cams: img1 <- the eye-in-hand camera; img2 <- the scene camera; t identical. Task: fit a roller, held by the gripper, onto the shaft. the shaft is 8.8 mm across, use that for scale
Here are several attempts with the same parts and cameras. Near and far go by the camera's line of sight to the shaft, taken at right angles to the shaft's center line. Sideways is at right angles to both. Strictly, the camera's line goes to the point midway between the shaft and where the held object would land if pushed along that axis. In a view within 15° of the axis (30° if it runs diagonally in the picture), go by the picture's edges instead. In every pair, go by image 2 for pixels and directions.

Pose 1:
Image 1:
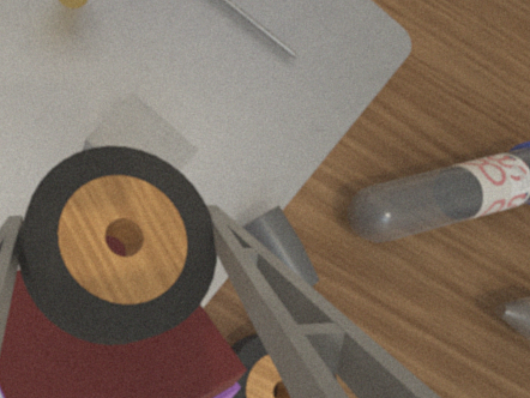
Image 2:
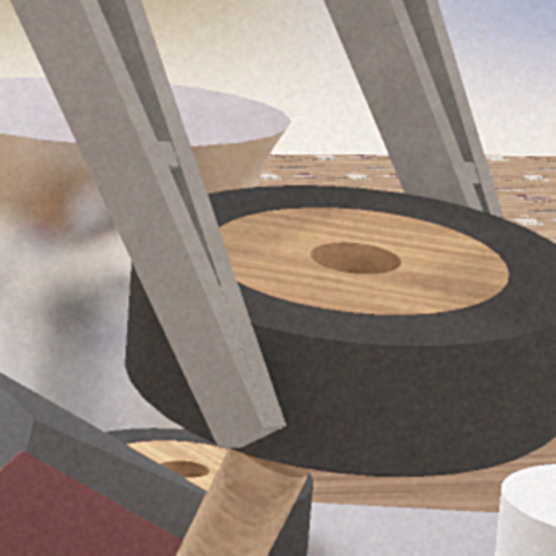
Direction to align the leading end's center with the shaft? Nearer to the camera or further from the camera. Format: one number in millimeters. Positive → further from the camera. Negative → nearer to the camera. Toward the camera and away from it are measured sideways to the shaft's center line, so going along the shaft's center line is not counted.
+2
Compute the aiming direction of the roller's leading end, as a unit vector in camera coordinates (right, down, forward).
[-0.02, 0.95, 0.31]

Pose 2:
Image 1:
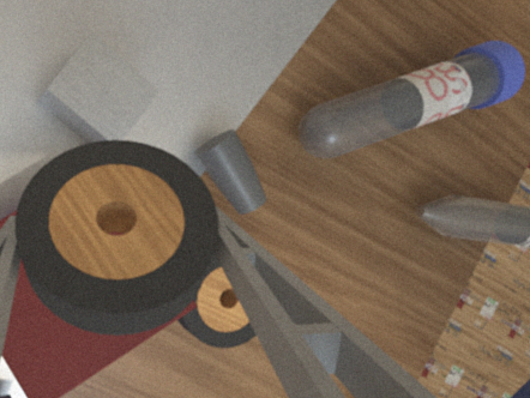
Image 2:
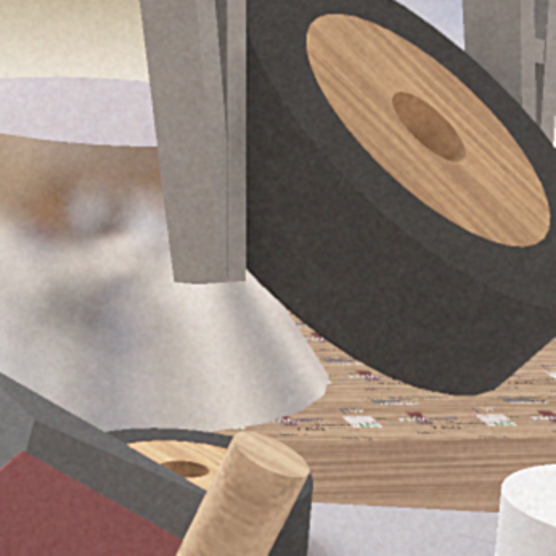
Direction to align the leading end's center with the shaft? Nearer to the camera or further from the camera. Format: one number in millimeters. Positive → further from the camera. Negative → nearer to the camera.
+8
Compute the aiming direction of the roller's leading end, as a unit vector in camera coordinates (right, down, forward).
[-0.54, 0.66, 0.53]

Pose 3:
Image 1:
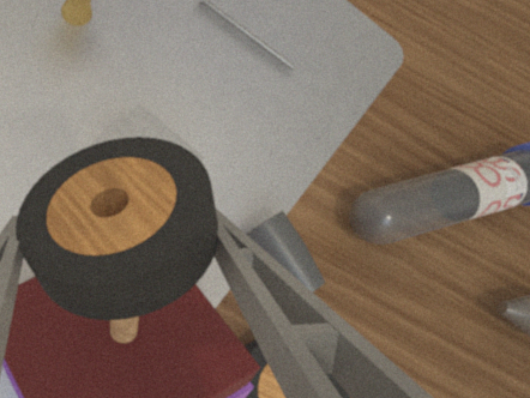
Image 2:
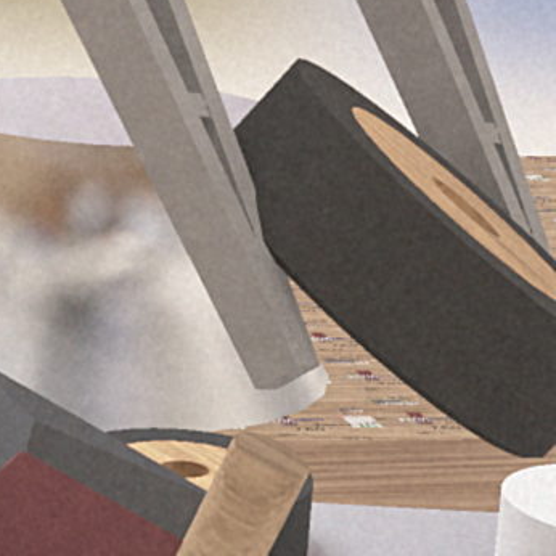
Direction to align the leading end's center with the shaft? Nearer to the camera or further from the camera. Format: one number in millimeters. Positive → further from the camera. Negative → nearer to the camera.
+1
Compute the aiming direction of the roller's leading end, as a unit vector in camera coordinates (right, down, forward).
[-0.62, 0.73, 0.27]
